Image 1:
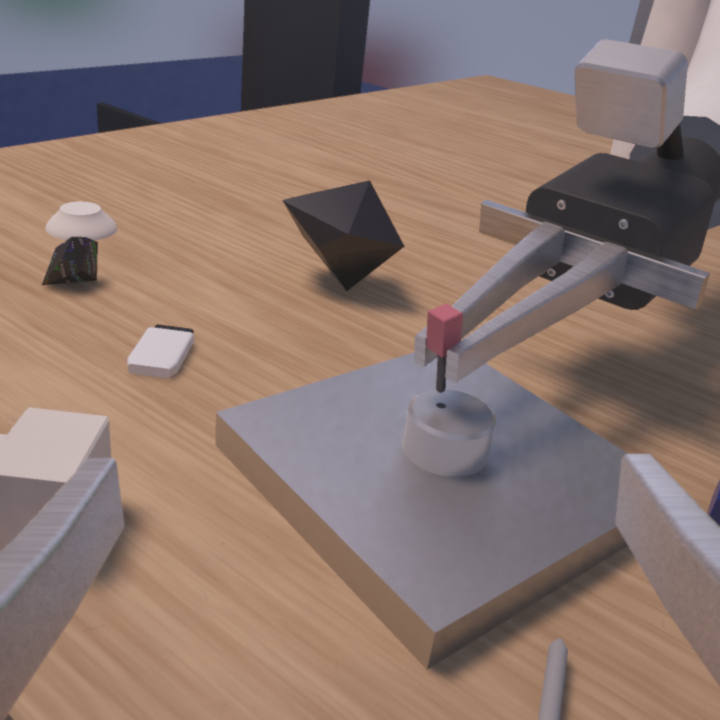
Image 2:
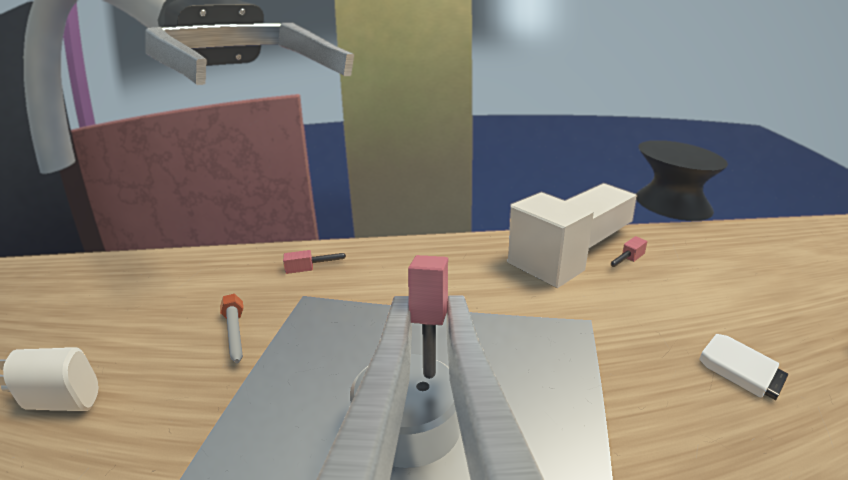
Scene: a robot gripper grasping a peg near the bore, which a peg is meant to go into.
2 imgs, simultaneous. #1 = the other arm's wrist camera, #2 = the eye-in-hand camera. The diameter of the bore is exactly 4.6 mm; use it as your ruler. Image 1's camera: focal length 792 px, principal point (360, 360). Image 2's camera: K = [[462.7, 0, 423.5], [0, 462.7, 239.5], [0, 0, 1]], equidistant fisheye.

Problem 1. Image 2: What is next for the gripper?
Tilt the peg's top 9° toward the viewer, pivoting on its lower end. Shift the peg 2 mm to the left and 1 mm away from the viewer. Then slide it straight in.
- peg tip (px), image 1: (440, 391)
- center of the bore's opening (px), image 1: (441, 405)
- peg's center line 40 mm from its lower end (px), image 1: (445, 314)
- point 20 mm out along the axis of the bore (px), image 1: (448, 366)
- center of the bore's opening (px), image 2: (422, 386)
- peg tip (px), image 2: (429, 377)
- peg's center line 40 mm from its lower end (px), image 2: (428, 265)
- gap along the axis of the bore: 6 mm
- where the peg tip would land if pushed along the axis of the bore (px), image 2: (429, 388)
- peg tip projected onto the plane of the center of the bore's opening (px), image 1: (438, 402)
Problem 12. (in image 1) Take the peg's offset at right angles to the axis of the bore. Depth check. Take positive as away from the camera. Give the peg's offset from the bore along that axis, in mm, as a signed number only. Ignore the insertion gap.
+2
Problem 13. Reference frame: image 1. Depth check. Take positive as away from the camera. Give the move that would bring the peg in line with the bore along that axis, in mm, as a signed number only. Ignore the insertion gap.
-2
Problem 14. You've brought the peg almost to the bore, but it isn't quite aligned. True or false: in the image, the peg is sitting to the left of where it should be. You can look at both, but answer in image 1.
True
